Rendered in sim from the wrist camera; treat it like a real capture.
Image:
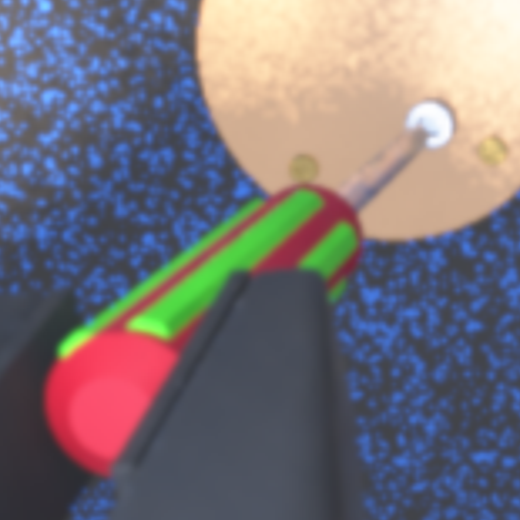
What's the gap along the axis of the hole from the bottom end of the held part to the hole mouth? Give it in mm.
Hard to tell when looking along the axis: roughly 5 to 36 mm. A side view would settle it.
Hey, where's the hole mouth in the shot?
(429, 125)
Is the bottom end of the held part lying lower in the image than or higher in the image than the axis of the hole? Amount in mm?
0.0 mm
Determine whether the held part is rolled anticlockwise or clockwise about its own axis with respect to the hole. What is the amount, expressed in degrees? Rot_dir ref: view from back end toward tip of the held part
Unclear from this view: probably between 25 degrees clockwise and 6 degrees anticlockwise. I'd look again from closer, or from another side.
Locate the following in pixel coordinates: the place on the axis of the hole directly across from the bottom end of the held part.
(418, 135)
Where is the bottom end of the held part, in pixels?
(418, 136)
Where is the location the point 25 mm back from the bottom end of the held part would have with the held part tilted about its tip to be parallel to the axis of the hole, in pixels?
(388, 163)
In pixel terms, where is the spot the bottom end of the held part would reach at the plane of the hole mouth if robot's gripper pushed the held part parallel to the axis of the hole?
(429, 126)
